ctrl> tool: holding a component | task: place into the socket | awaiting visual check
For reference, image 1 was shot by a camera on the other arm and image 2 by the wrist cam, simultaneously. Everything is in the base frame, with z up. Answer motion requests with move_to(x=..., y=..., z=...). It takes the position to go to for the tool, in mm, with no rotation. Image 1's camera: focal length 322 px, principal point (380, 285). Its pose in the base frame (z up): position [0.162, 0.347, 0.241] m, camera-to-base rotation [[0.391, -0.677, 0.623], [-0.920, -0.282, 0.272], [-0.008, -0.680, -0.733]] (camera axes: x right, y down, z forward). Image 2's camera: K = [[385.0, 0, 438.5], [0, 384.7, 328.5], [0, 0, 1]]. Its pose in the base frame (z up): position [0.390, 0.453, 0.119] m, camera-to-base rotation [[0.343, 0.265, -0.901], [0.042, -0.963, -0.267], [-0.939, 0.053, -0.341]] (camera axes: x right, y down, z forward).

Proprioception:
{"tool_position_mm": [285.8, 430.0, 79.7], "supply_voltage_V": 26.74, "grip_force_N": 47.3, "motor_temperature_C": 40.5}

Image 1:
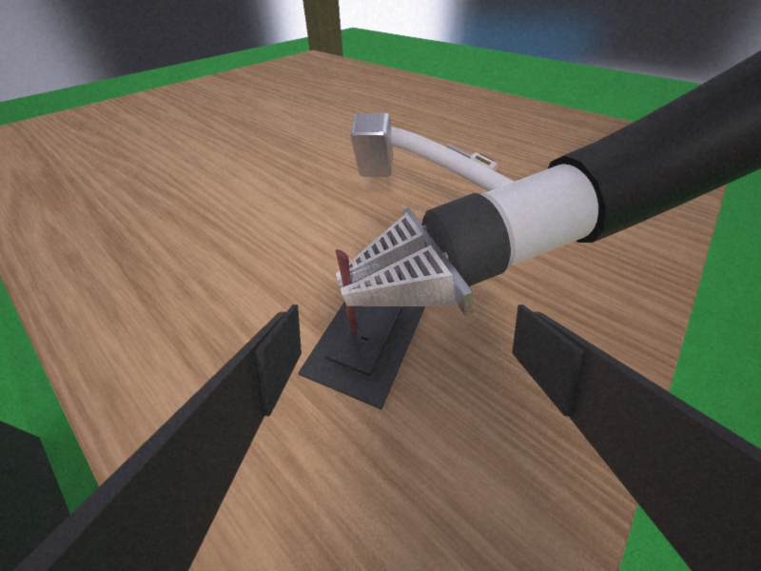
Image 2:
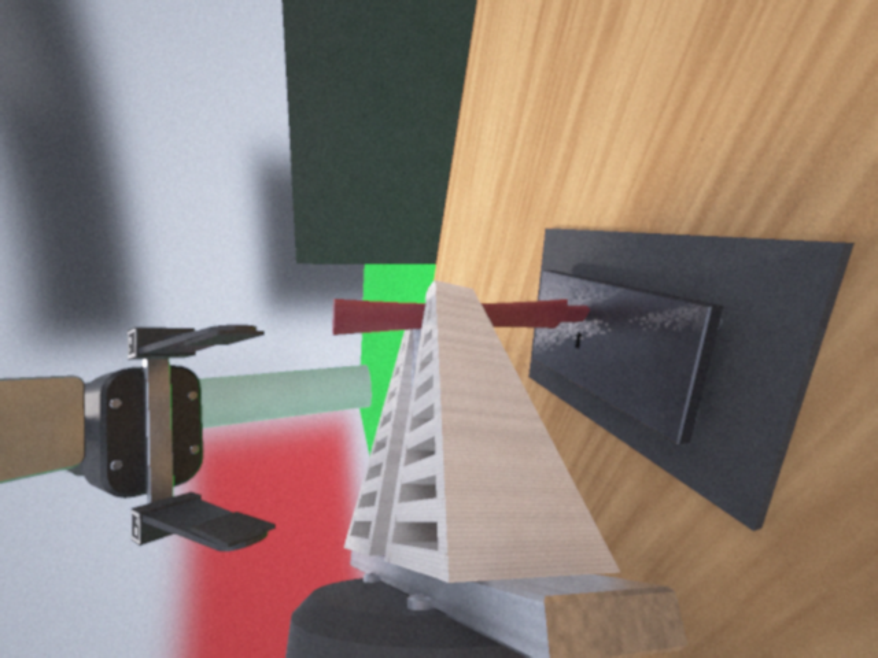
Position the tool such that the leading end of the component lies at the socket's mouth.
move_to(x=283.8, y=419.9, z=79.3)
